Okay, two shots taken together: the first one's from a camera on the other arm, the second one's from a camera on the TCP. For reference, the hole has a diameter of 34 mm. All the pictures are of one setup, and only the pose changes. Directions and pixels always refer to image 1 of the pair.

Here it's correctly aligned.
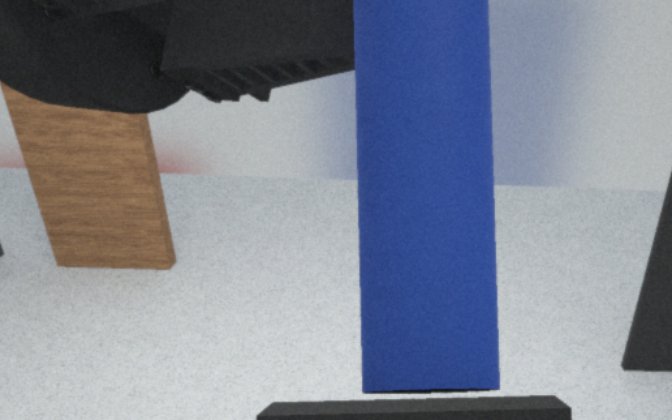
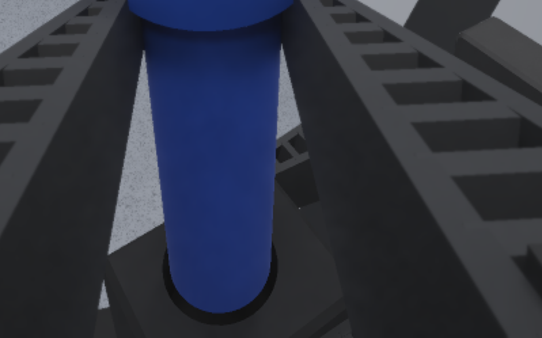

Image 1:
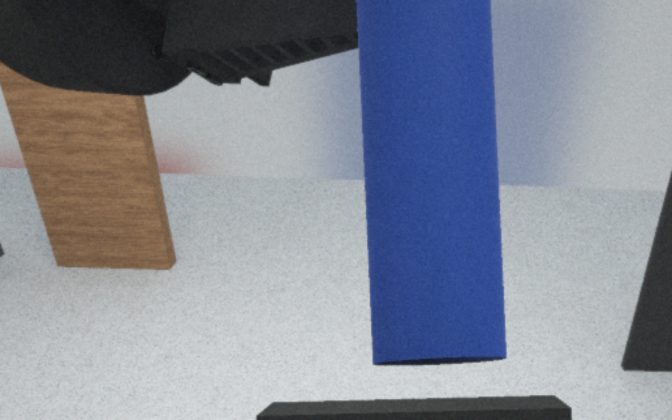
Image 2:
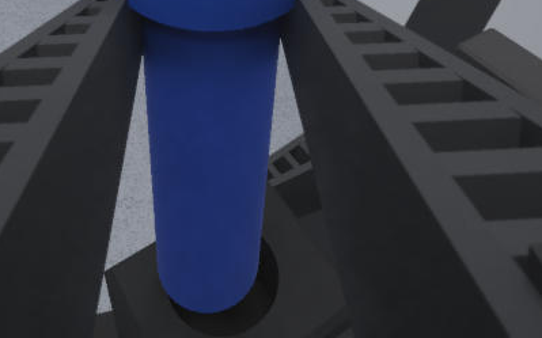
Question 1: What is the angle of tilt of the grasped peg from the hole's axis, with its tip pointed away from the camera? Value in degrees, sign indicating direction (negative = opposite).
2
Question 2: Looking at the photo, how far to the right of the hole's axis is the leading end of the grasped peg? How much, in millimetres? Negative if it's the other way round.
2
